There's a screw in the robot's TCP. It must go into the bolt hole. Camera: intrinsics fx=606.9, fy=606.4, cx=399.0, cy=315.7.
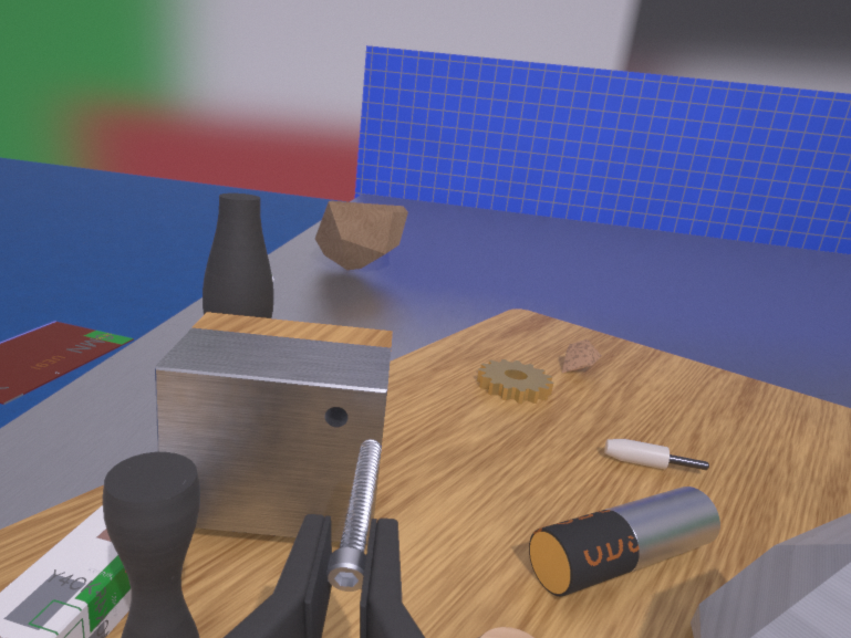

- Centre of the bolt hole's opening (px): [336, 417]
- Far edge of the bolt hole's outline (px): [334, 427]
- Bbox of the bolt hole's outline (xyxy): [324, 406, 348, 427]
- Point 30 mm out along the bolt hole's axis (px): [322, 474]
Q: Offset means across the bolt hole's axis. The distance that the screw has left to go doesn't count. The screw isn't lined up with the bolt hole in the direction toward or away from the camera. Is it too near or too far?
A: Too near
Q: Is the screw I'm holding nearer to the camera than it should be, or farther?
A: It's nearer than it should be.
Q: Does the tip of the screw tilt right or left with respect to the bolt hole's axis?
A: Right
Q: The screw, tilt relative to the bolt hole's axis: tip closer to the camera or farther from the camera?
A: Closer
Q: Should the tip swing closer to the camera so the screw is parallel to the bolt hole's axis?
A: No
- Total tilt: 11°
